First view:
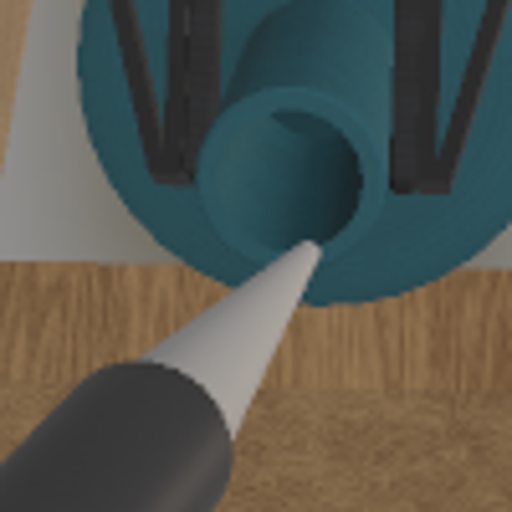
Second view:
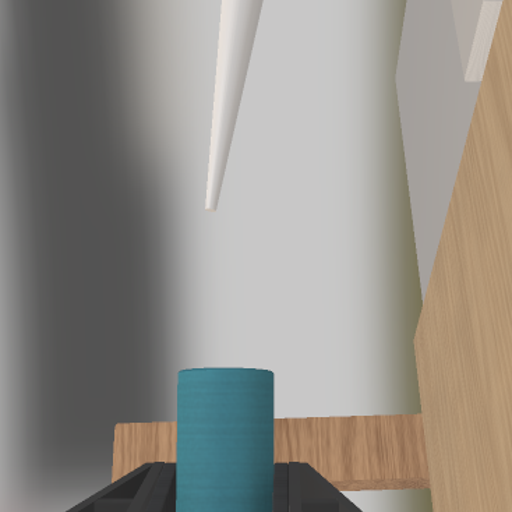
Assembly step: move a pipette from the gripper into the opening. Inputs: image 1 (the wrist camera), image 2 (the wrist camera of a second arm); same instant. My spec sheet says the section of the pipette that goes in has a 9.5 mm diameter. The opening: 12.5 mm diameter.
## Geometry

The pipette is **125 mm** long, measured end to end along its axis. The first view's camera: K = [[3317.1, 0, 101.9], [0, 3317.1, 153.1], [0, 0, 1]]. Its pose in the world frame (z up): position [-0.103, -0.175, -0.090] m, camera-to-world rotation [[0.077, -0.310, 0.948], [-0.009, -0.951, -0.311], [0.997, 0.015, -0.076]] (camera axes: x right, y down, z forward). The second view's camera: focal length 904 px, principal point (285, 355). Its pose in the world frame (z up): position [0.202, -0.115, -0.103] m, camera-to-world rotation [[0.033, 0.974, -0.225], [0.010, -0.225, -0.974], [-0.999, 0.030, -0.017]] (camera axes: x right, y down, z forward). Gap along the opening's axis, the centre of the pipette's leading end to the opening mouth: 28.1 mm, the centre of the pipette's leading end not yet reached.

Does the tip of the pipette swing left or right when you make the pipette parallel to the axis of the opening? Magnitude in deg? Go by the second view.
right, 8°
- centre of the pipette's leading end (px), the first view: (307, 252)
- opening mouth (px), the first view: (290, 181)
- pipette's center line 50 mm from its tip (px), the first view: (162, 426)
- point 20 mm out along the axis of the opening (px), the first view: (276, 229)
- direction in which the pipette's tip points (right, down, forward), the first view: [0.24, -0.19, 0.95]
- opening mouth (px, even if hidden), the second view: (226, 371)
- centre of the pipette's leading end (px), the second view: (210, 210)
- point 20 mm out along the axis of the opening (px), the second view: (226, 256)
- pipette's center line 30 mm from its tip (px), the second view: (235, 47)
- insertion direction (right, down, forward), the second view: [0.00, 1.00, -0.10]
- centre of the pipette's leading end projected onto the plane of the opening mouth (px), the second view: (209, 371)
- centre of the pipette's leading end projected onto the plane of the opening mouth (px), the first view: (323, 182)

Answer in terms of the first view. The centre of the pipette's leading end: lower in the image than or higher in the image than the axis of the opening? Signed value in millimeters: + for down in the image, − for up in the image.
0.0
